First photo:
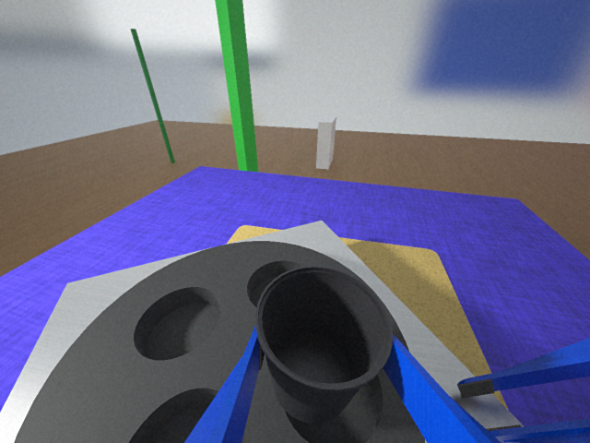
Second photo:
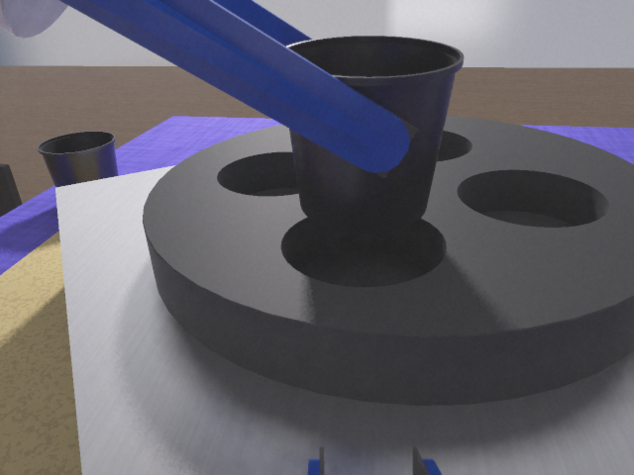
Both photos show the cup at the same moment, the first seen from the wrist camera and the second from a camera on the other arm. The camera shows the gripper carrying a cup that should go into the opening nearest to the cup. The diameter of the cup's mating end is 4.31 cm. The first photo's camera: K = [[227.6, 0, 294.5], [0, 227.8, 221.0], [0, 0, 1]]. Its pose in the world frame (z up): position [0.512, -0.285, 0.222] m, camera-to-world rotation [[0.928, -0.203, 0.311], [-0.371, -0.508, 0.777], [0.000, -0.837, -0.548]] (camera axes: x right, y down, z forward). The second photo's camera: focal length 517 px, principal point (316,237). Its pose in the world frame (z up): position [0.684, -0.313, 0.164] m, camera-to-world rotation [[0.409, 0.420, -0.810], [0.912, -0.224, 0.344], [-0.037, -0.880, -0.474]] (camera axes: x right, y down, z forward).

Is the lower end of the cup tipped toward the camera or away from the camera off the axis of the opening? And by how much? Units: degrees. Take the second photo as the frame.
away, 3°
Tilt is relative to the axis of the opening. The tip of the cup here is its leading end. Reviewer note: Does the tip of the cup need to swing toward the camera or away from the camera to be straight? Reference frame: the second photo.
The tip needs to swing 3° toward the camera.
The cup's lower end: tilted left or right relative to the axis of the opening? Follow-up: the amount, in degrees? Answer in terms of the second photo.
left, 1°
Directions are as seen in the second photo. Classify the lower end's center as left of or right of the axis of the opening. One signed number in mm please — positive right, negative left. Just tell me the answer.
0.0
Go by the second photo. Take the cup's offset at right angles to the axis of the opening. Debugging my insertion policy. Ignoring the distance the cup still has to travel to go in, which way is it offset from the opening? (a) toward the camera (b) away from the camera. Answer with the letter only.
b
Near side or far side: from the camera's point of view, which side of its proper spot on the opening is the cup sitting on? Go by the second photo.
Far side
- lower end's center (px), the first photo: (311,371)
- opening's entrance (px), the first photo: (330,382)
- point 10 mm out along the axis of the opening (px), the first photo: (331,373)
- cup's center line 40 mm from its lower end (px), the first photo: (320,325)
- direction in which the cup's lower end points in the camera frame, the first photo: [-0.06, 0.84, 0.53]
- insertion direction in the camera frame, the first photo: [0.00, 0.84, 0.55]
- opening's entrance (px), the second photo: (362,241)
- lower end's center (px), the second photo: (362,201)
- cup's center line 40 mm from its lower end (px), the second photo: (366,84)
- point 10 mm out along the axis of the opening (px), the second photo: (362,214)
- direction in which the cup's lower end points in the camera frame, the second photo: [0.02, 0.85, 0.53]
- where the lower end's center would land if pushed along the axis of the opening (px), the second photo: (362,226)
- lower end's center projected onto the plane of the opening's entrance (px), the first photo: (310,379)
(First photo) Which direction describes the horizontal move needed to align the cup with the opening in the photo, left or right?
Right
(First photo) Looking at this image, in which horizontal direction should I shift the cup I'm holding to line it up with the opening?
To the right.
